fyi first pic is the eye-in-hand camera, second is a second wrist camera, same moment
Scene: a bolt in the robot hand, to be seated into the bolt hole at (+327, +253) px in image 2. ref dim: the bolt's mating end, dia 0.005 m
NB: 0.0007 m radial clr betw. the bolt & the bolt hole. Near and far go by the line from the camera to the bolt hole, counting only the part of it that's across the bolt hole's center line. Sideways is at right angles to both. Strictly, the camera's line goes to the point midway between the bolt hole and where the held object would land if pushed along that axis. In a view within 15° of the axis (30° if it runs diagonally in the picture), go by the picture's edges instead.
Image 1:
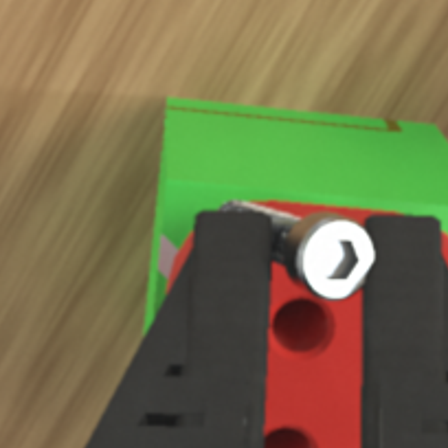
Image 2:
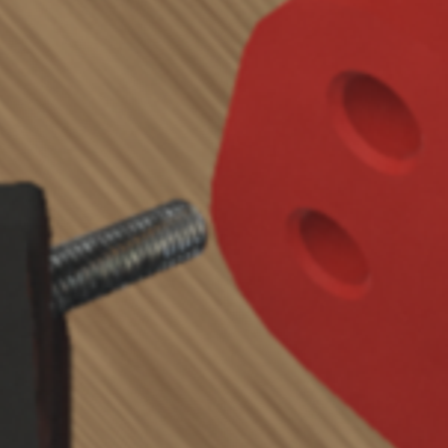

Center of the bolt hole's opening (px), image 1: (300, 327)
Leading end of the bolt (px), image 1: (233, 221)
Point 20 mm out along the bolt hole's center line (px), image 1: (323, 389)
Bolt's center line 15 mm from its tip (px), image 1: (290, 242)
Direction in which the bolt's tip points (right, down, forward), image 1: [-0.42, -0.12, 0.90]
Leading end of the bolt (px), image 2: (186, 227)
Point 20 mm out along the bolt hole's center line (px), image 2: (127, 420)
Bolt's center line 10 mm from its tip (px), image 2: (92, 266)
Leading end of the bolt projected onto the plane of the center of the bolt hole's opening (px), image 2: (194, 221)
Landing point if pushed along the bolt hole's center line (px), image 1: (233, 219)
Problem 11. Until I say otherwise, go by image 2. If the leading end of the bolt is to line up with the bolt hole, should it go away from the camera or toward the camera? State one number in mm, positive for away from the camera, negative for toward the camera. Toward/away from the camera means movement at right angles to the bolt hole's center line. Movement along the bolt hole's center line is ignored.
-12.1
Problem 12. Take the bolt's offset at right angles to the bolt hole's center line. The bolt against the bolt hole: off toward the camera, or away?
away
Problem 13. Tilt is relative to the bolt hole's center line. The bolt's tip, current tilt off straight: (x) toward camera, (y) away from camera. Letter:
y
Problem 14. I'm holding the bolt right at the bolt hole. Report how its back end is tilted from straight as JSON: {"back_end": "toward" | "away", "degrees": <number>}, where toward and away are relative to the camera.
{"back_end": "toward", "degrees": 15}
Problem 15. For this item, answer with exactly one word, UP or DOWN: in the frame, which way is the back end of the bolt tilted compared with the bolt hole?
UP
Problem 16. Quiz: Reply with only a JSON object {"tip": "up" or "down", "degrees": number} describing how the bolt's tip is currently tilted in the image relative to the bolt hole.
{"tip": "down", "degrees": 11}
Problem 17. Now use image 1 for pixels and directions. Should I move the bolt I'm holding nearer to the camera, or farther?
I should move it farther.
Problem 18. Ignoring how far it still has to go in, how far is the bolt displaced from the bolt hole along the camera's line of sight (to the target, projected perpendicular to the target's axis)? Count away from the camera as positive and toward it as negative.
-14.1 mm
